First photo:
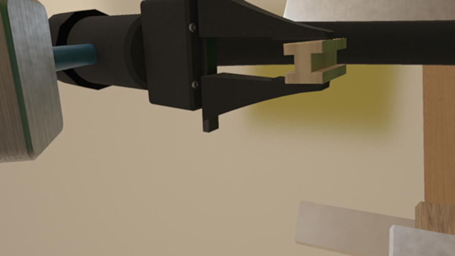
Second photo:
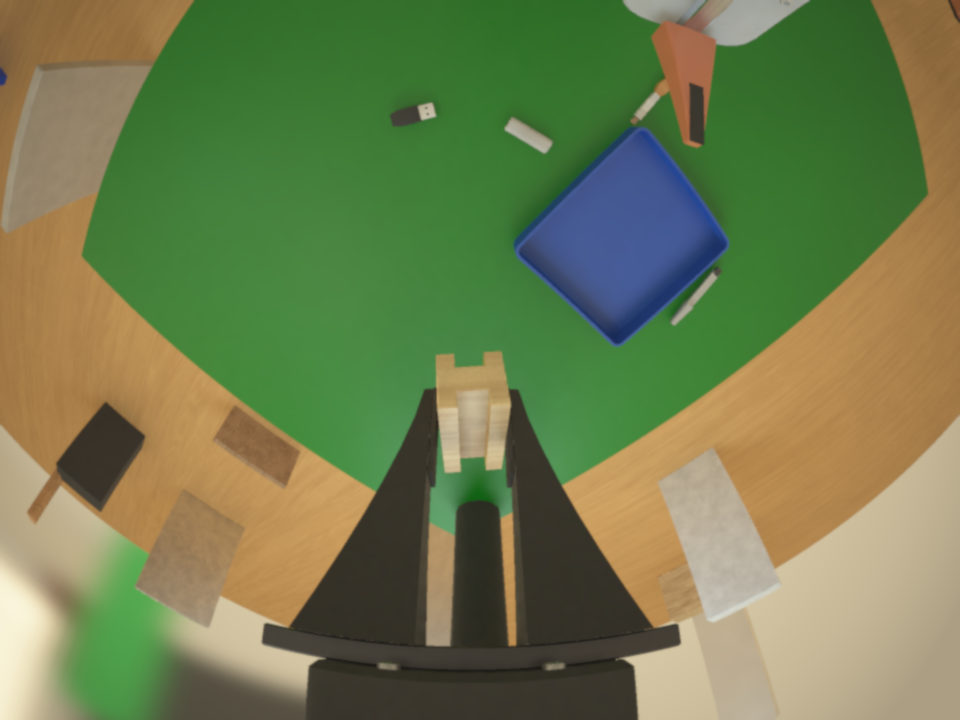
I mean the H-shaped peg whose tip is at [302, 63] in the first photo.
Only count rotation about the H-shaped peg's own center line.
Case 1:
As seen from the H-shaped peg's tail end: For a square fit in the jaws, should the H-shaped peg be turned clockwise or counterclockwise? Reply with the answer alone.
Counterclockwise
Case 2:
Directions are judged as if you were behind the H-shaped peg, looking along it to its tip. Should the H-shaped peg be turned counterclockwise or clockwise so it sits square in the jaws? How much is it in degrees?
5° counterclockwise
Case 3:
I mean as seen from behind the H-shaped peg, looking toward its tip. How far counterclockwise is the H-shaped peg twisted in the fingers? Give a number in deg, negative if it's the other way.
-5
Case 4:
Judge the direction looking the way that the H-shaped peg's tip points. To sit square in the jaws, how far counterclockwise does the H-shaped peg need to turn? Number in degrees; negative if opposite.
+5
